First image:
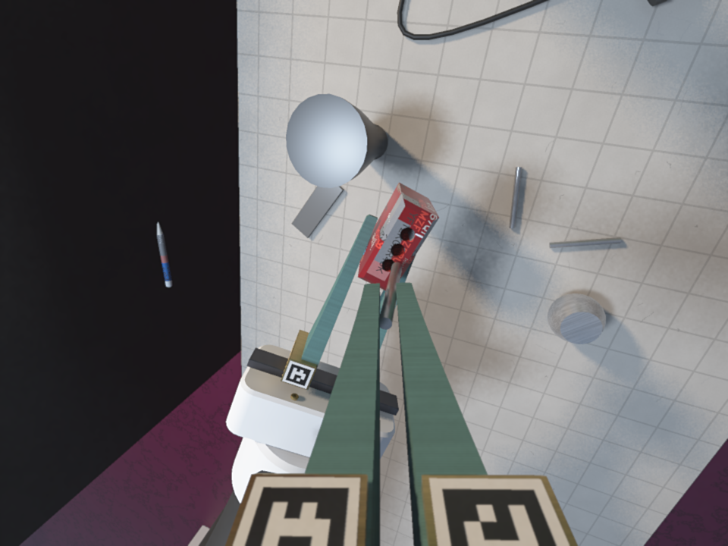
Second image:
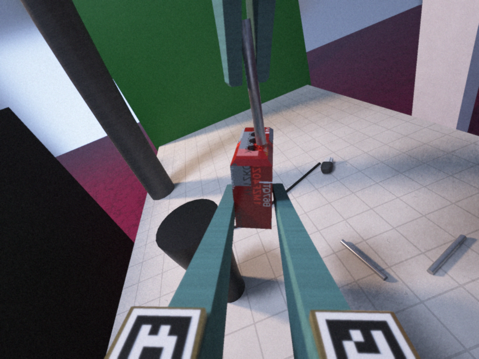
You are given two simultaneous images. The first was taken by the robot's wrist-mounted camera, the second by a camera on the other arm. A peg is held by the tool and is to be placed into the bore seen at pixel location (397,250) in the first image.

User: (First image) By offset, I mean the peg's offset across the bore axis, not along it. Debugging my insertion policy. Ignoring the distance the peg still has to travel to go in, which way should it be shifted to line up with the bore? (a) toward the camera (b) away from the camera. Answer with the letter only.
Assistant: a
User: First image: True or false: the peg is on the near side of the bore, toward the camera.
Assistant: False
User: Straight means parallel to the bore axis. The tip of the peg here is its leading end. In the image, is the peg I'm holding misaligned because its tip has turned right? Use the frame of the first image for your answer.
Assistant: Yes
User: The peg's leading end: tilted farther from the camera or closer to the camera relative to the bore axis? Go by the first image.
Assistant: Farther
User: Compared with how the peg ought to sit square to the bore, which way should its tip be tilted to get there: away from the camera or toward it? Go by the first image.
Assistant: Toward it
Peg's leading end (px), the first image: [397, 266]
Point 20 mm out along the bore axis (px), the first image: [399, 267]
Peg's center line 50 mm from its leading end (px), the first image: [385, 321]
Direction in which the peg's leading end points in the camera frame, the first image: [0.17, -0.40, 0.90]
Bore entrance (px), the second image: [255, 140]
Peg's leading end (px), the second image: [261, 143]
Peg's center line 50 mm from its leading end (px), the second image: [244, 24]
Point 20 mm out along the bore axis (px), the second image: [254, 102]
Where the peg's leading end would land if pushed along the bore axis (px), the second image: [261, 146]
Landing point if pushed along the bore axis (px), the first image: [396, 265]
